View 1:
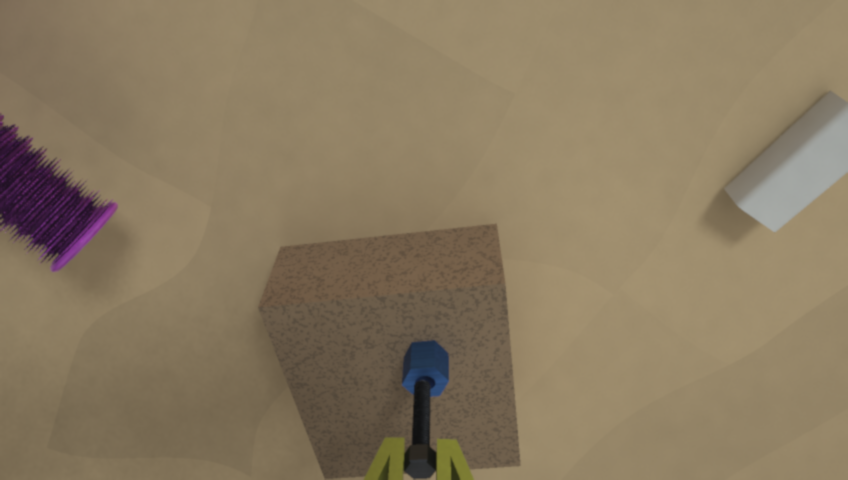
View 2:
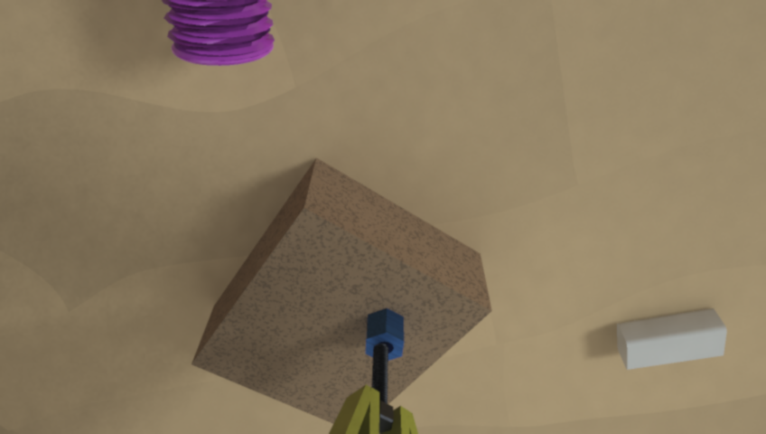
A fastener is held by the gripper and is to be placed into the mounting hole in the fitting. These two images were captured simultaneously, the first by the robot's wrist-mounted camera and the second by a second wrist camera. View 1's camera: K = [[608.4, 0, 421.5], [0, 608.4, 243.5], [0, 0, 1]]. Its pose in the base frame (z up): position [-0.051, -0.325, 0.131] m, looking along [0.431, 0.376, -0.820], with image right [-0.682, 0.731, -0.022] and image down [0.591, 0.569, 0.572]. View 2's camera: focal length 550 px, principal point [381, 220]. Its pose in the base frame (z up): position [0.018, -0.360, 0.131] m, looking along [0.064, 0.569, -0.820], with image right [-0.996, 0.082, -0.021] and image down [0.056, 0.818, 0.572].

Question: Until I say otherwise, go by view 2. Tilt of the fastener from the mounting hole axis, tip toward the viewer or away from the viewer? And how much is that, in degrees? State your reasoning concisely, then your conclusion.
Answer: If it were straight, the fastener would be seen about 48° from end-on
It's seen about 48° from end-on
Its tail end leans 48 - 48 = 0°
So: 0°

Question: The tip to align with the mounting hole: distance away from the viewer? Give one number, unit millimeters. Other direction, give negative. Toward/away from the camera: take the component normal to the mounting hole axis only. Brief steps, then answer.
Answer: View 2: tip at [380, 348], mounting hole at [384, 347]
View 1: tip at [422, 385], mounting hole at [425, 383]
Let g be the gap along the axis, d the offset away from view 2's camera, and s the offset to the right in view 2
s ≈ -1.0 mm
In view 2 it looks 0.1 mm out along the axis: 0.74 g + 0.67 d = 0.1
In view 1 it looks -0.7 mm across the axis (right is positive): 0.67 d + 0.74 s = -0.7
Solving: g = 0.1 mm, d = 0.1 mm
So: -0.1
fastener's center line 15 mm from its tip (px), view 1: [420, 439]
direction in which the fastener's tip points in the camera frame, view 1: [0.02, -0.57, 0.82]
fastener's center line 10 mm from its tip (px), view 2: [379, 379]
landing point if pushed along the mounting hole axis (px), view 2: [380, 347]
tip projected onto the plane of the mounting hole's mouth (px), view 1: [422, 385]

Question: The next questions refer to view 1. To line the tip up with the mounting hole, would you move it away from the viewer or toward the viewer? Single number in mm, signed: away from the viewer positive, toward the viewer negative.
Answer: -0.7
